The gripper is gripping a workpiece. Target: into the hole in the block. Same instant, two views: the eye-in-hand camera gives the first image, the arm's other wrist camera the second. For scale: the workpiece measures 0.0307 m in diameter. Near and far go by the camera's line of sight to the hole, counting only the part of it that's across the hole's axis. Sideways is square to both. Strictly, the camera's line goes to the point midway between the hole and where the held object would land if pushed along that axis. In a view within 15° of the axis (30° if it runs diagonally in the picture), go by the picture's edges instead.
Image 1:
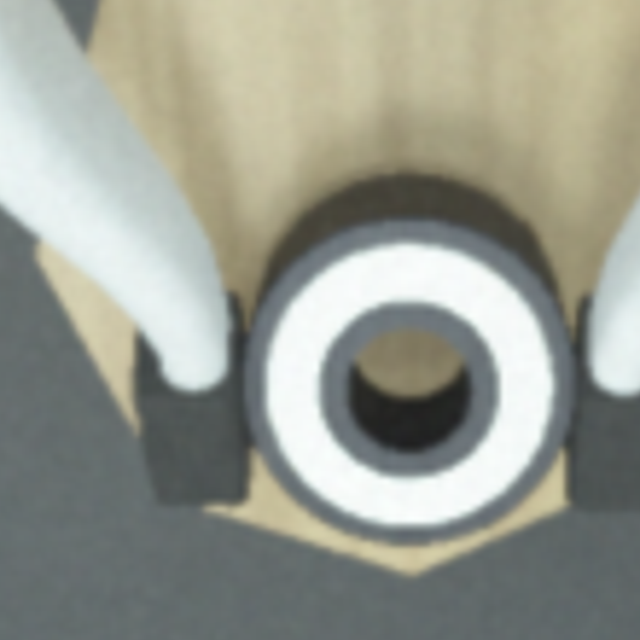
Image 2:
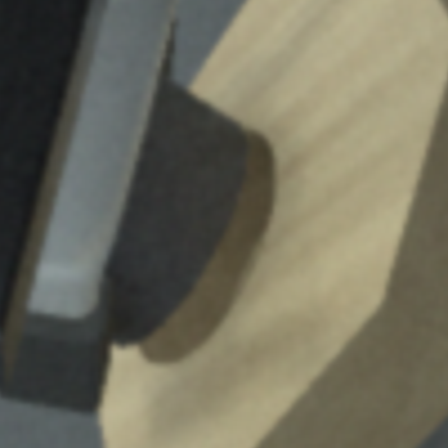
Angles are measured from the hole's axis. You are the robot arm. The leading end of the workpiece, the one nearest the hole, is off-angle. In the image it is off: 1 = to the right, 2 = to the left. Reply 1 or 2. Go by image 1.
1
